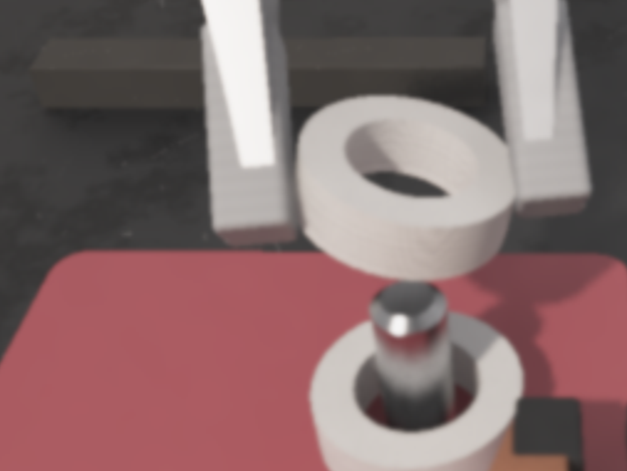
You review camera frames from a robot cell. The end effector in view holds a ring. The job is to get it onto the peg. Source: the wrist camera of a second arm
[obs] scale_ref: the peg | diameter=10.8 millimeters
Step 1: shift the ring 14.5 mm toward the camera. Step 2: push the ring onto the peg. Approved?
Not yet. Tilt the ring's top 14.7° left, pivoting on its lower end. Then make that move, and slide it straight on.

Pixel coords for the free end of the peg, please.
(407, 298)

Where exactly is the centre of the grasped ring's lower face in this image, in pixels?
(400, 210)

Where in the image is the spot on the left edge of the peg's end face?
(379, 301)

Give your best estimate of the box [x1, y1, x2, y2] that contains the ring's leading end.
[292, 148, 504, 281]

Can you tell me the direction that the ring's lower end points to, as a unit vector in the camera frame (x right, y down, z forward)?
[-0.24, 0.77, 0.59]

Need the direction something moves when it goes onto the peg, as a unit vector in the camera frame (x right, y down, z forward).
[0.00, 0.76, 0.65]

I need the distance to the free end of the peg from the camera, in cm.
14.9 cm

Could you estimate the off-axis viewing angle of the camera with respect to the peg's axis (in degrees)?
46.6°

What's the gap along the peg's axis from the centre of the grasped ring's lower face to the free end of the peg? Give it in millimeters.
4.0 mm

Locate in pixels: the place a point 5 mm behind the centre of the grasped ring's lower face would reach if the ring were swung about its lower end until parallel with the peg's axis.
(397, 183)

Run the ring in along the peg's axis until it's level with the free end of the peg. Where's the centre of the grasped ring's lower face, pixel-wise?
(403, 231)
